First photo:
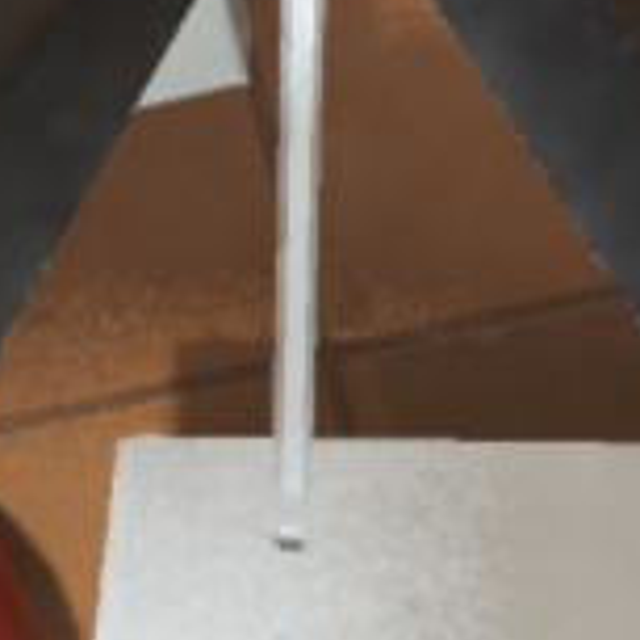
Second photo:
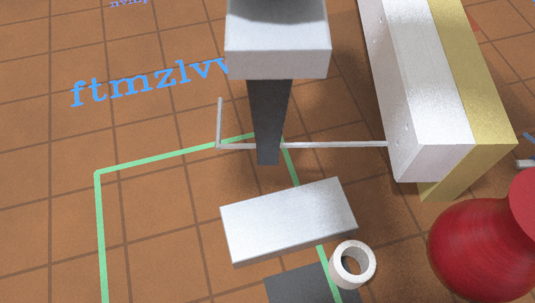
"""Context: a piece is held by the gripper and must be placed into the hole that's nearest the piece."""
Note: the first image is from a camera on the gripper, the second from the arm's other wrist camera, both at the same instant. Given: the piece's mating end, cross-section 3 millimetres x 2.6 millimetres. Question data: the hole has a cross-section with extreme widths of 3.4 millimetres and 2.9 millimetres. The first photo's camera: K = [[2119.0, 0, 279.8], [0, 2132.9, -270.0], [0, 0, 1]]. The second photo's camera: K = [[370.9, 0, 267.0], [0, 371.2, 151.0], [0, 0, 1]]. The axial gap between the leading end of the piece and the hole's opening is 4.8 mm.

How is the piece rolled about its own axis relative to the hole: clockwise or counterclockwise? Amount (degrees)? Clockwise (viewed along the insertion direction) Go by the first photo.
Can't tell exactly from this view: probably between 18 degrees clockwise and 22 degrees counterclockwise. A closer look or another angle would help.
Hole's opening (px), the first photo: [290, 538]
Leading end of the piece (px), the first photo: [291, 486]
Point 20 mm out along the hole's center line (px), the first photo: [295, 312]
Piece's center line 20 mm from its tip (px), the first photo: [297, 255]
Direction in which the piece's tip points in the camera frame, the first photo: [-0.02, 0.96, 0.28]
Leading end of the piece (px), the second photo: [387, 143]
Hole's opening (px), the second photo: [397, 143]
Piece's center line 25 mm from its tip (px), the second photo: [337, 144]
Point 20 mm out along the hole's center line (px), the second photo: [356, 144]
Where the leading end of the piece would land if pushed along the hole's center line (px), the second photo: [397, 143]
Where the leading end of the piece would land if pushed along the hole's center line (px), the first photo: [290, 539]
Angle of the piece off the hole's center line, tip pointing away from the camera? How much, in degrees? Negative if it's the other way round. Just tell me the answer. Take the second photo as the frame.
0
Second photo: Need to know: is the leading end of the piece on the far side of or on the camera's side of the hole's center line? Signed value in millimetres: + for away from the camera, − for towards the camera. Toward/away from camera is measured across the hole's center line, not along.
0.0
